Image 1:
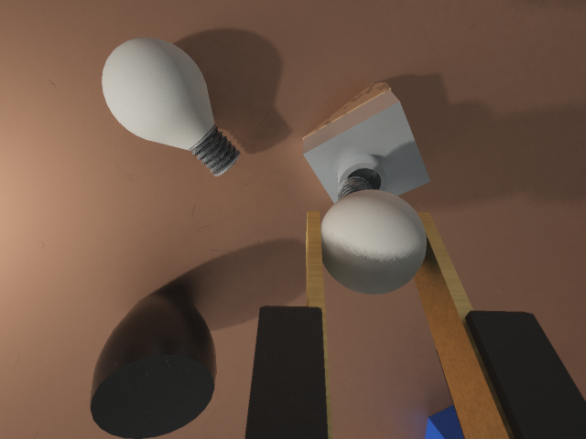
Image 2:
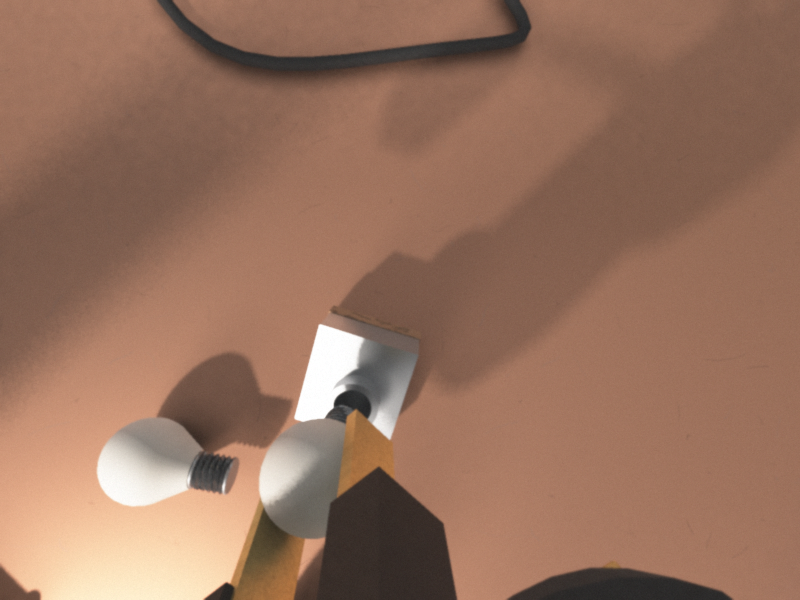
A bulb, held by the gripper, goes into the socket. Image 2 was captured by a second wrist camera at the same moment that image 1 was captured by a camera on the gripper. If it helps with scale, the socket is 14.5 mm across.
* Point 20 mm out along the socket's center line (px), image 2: [341, 438]
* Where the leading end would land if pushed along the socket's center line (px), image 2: [345, 415]
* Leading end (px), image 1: [353, 191]
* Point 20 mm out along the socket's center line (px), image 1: [370, 213]
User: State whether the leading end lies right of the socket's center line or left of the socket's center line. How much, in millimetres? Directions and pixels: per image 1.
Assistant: 4 mm left
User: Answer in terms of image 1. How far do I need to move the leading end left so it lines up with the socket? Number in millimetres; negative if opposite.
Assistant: -4
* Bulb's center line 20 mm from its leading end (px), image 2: [328, 452]
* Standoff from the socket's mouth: 5 mm
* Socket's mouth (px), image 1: [362, 184]
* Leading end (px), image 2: [342, 422]
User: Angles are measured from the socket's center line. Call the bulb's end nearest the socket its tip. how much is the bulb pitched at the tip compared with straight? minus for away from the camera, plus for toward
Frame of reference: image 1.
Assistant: -3.4°
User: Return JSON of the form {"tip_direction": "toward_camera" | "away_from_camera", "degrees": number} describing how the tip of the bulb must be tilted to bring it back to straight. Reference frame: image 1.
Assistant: {"tip_direction": "toward_camera", "degrees": 3.4}
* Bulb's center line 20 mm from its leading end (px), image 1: [362, 219]
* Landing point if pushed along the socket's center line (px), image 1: [352, 185]
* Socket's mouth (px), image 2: [352, 408]
